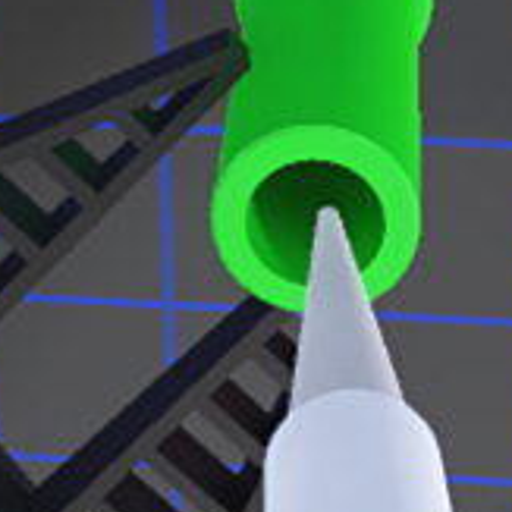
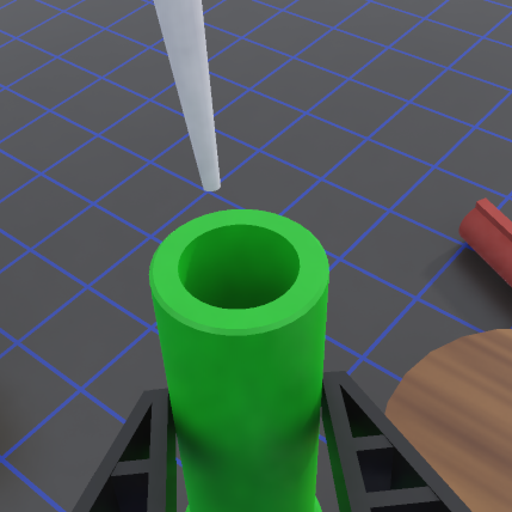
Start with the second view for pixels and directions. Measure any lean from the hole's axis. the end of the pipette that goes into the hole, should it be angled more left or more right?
left
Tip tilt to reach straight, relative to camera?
10° away from the camera.
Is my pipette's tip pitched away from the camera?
No.
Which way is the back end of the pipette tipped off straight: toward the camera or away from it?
The back end is tipped away from the camera.
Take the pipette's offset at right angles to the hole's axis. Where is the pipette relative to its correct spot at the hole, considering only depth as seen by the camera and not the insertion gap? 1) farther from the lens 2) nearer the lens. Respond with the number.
1
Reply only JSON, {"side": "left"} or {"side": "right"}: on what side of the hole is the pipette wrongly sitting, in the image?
{"side": "left"}
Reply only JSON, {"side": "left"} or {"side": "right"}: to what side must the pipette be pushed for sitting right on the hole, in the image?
{"side": "right"}
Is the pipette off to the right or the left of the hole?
It's off to the left.
